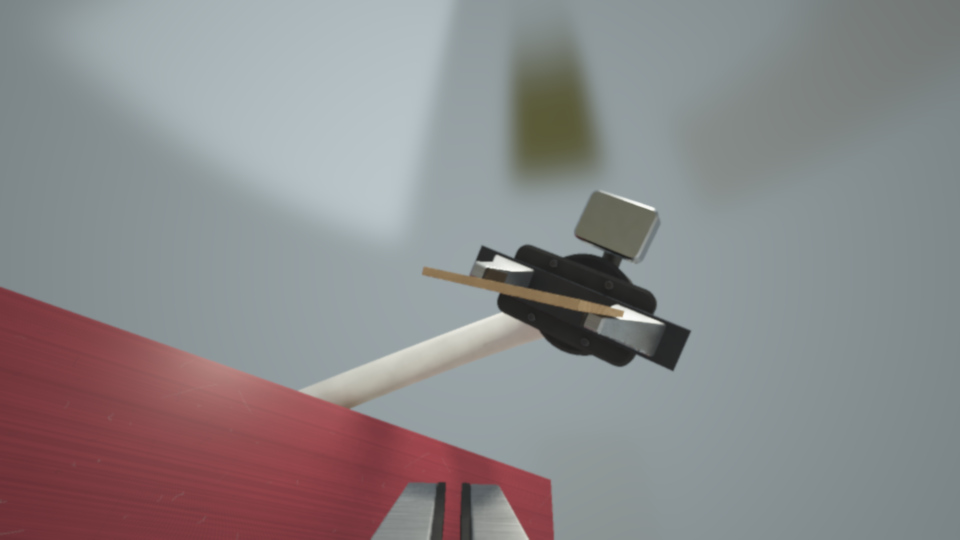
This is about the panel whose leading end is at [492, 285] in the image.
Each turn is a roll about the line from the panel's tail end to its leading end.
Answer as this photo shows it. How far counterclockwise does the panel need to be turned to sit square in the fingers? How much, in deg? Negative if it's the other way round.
-11

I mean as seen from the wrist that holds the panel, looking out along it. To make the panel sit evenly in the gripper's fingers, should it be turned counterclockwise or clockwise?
counterclockwise

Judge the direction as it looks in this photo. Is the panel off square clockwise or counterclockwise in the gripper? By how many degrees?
counterclockwise, 11 degrees

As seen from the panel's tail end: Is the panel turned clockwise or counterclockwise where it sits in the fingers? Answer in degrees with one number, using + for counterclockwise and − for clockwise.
-11
